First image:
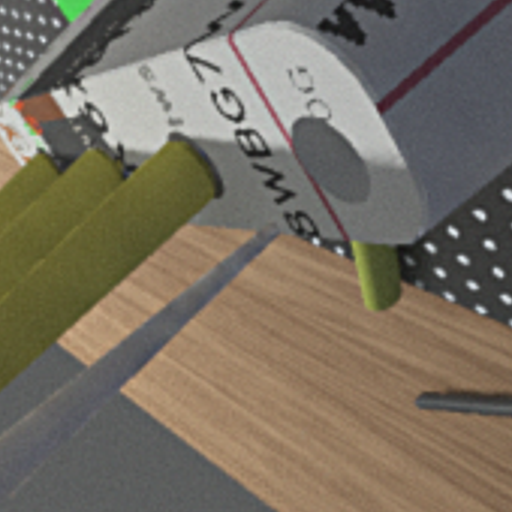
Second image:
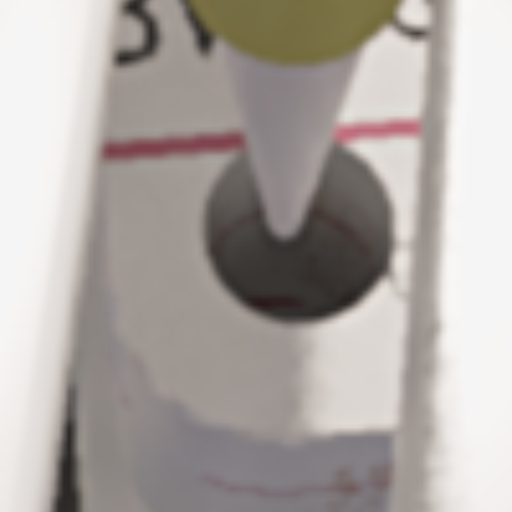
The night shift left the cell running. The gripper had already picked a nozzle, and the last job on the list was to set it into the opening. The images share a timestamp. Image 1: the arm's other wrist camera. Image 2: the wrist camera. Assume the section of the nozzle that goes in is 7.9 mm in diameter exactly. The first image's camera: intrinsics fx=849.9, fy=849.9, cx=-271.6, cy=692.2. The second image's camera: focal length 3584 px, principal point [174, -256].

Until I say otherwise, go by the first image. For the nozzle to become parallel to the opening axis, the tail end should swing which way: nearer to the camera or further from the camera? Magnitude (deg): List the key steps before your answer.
If it were straight, the nozzle would be seen about 72° from end-on
It's seen about 74° from end-on
Its tail end leans 74 - 72 = 2° further from the camera, so its tip points nearer to the camera
=> 2° nearer

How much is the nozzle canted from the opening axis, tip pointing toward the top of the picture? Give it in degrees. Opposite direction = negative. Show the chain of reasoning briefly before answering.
Tip at [275, 227]
30 mm back along its center line: [34, 439]
If it were straight, that would be at [33, 437]
The difference has a component of 2.9 px toward the bottom of the picture
At about 8.53 px/mm, that's 2.9 / 8.53 = 0.3 mm
Its tail end leans asin(0.3 / 30) = 1° that way, so its tip points toward the top of the picture
=> 1

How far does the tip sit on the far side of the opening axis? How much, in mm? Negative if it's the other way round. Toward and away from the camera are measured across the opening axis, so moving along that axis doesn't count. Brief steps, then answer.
The first image: tip at [275, 227], opening at [329, 160]
The second image: tip at [284, 222], opening at [300, 228]
Let g be the gap along the axis, d the offset away from the first image's camera, and s the offset downward in the first image
s ≈ 1.5 mm
In the first image it looks 6.4 mm out along the axis: 0.94 g + 0.35 d = 6.4
In the second image it looks 0.2 mm out along the axis: 0.21 g + 0.78 d - 0.59 s = 0.2
Solving: g = 7.0 mm, d = -0.5 mm
=> -0.5
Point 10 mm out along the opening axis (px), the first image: [237, 241]
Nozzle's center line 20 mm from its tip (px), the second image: [288, 126]
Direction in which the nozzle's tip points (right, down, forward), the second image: [0.02, 0.35, 0.94]
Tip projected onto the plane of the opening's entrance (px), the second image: [280, 249]
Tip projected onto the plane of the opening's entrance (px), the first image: [341, 170]
